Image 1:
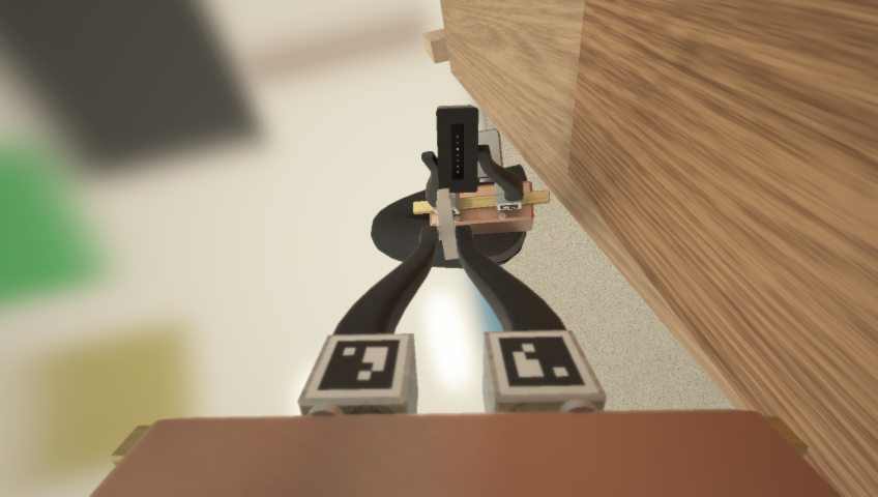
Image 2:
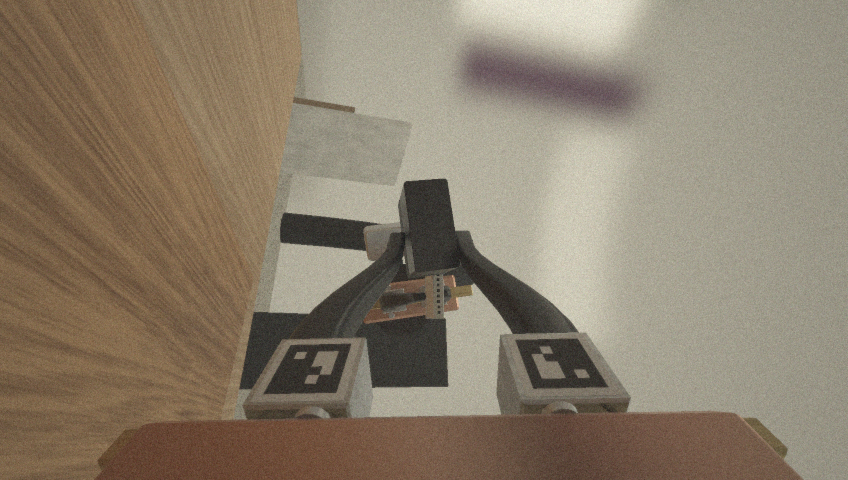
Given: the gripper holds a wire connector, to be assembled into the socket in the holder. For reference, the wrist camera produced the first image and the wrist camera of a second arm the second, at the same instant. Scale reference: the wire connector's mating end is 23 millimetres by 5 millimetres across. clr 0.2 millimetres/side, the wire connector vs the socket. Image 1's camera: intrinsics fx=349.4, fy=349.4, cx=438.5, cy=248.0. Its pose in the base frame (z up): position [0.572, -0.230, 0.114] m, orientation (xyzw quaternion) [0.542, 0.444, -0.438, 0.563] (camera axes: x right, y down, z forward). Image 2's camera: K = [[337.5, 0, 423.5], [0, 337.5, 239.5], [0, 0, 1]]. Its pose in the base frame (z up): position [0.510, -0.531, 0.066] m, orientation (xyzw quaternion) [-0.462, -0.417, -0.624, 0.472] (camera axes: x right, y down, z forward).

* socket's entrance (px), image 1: (457,152)
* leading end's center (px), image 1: (447,213)
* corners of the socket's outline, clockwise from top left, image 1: (451,124), (463,123), (464,179), (452,179)
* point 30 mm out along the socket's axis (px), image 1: (461,166)
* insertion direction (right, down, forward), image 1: [0.01, -0.41, 0.91]
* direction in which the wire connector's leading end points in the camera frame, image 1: [0.01, -0.41, 0.91]
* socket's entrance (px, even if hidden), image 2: (421,238)
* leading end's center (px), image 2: (438,293)
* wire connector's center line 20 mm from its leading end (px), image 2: (430,294)
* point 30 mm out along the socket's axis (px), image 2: (413,248)
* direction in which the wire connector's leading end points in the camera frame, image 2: [0.15, -0.19, -0.97]
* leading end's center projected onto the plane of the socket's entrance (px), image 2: (440,292)
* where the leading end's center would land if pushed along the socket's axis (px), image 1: (446,210)

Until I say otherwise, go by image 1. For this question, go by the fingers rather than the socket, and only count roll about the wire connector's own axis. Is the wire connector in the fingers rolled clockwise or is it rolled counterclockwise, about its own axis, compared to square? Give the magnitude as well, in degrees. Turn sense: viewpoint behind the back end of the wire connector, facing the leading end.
counterclockwise, 7°

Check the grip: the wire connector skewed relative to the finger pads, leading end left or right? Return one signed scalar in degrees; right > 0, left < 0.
0

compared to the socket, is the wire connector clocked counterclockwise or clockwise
counterclockwise

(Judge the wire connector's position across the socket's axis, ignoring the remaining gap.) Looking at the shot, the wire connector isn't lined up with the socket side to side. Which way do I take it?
Right

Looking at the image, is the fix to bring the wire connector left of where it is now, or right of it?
The fix is to bring it right.

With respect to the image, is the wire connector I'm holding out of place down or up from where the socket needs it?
down
